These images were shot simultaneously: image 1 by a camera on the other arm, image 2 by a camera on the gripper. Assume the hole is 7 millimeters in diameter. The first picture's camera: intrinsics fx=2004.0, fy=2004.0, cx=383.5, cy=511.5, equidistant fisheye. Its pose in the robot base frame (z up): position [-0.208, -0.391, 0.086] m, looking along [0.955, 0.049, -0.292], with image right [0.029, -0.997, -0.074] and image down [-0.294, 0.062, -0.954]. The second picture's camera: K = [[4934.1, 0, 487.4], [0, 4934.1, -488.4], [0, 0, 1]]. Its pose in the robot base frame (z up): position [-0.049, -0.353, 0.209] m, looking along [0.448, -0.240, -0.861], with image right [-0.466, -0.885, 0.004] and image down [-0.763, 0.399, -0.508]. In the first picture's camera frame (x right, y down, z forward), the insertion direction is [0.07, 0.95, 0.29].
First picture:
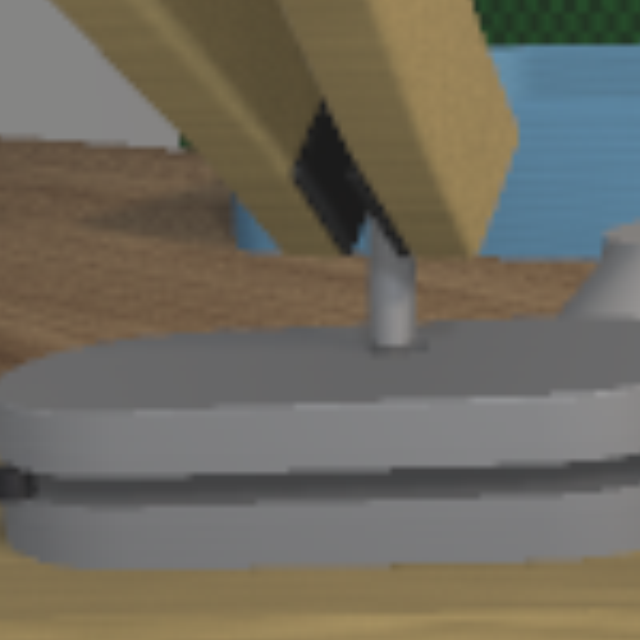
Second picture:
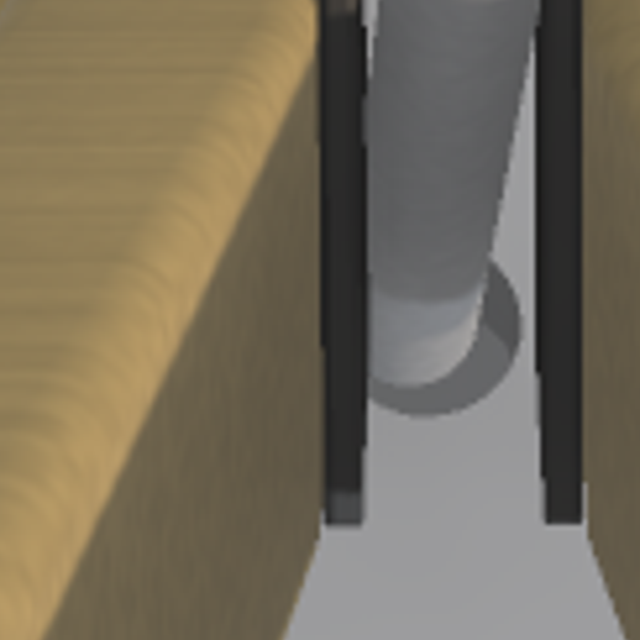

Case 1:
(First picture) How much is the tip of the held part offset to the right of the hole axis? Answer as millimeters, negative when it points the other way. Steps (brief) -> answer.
Leading end at (392, 345), hole at (399, 348)
Gap along the axis ≈ 0.3 mm
Pushed straight in, it lands at (392, 347)
Its miss has a component of 6.3 px to the left
Scale that way ≈ 8.95 px/mm
Offset = 6.3 / 8.95 = 0.7 mm
=> -0.7
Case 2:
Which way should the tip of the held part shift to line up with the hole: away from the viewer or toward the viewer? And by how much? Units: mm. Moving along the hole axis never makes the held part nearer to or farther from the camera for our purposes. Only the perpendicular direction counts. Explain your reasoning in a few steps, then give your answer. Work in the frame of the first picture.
The first picture: leading end at (392, 345), hole at (399, 348)
The second picture: leading end at (405, 326), hole at (426, 325)
Let g be the gap along the axis, d the offset away from the first picture's camera, and s the offset to the right in the first picture
s ≈ -0.7 mm
In the first picture it looks 0.3 mm out along the axis: 0.98 g + 0.21 d = 0.3
In the second picture it looks 0.0 mm out along the axis: 0.36 g + 0.82 d + 0.45 s = 0.0
Solving: g = 0.2 mm, d = 0.3 mm
=> 0.3 mm toward
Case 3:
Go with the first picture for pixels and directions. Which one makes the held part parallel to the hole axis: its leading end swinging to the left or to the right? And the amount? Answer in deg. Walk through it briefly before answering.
Leading end at (392, 345)
10 mm back along its center line: (391, 258)
If it were straight, that would be at (385, 257)
The difference has a component of 5.3 px to the right
At about 9.04 px/mm, that's 5.3 / 9.04 = 0.6 mm
Its back end leans asin(0.6 / 10) = 3° that way, so its leading end points to the left
=> 3° right
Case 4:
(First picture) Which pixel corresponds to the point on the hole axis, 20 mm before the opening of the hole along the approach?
(385, 170)
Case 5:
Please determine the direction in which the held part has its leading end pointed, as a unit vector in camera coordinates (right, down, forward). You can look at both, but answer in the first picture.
[0.01, 0.94, 0.33]
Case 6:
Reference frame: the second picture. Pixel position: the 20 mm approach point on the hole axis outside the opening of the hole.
(421, 105)
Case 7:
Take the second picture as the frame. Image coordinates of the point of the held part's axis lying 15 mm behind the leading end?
(432, 166)
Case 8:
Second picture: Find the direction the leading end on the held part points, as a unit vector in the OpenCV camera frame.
[-0.07, 0.50, 0.86]
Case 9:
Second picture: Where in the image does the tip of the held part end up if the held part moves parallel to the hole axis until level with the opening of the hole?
(405, 328)
